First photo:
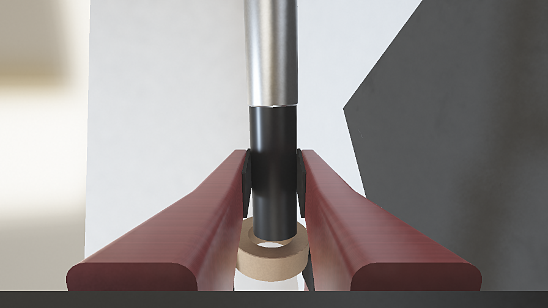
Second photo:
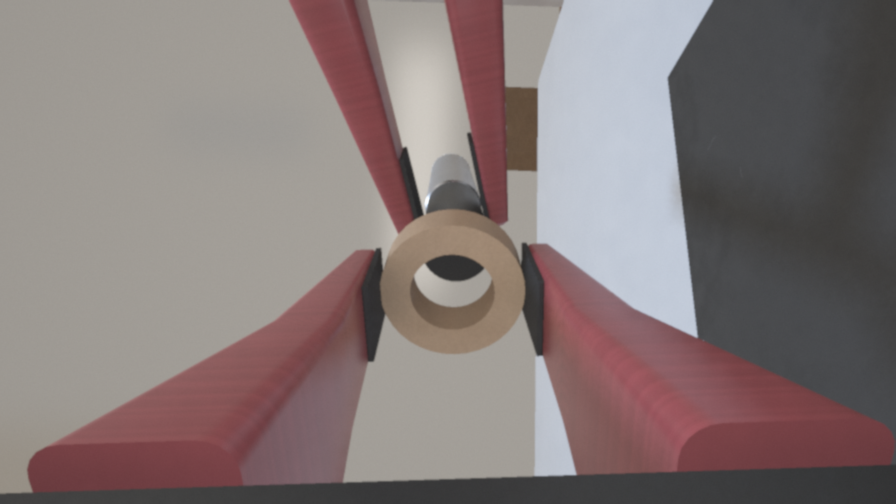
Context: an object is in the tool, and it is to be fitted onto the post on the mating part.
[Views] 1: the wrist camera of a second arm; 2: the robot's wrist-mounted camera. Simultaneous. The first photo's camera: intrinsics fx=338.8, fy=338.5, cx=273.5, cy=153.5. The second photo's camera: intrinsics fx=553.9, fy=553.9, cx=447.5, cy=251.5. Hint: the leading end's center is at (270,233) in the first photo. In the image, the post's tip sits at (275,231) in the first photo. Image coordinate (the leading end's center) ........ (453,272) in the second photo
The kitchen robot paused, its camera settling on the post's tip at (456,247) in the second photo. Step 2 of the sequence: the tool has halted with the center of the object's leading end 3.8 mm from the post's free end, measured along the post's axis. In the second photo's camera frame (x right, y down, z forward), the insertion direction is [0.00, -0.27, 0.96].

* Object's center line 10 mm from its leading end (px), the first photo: (269,252)
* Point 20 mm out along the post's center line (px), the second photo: (458,270)
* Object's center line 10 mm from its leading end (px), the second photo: (452,290)
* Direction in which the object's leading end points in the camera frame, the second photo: [0.03, -0.40, 0.92]
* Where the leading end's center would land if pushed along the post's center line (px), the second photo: (452,268)
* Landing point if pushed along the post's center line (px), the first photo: (270,225)
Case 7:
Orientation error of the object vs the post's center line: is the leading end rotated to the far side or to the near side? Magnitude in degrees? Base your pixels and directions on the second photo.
Near side, 8°
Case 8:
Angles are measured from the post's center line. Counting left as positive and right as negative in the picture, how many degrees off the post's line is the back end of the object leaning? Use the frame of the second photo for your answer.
2°
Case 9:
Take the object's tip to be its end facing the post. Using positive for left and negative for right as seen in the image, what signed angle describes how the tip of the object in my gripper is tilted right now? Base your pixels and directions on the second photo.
-2°
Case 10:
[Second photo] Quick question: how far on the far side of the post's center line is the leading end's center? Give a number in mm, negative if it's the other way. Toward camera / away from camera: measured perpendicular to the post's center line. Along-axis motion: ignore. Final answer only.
5.5
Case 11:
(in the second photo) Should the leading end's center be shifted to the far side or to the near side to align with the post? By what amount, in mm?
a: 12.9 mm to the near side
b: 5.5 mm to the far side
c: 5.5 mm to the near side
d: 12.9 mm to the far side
c
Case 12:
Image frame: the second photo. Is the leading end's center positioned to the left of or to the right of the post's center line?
Left
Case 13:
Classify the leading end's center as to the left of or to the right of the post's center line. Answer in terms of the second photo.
Left
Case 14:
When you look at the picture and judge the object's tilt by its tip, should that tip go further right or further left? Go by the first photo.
The tip should go further left.
